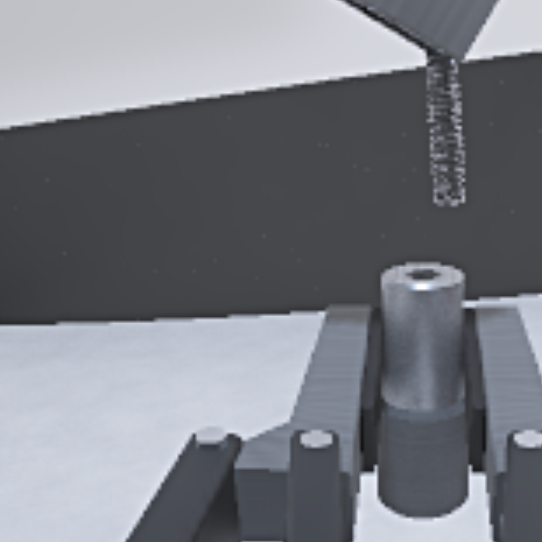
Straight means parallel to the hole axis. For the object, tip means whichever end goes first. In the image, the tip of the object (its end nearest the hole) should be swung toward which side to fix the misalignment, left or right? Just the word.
left
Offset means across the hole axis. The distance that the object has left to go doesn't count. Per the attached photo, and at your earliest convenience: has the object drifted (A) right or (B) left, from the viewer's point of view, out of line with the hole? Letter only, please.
A
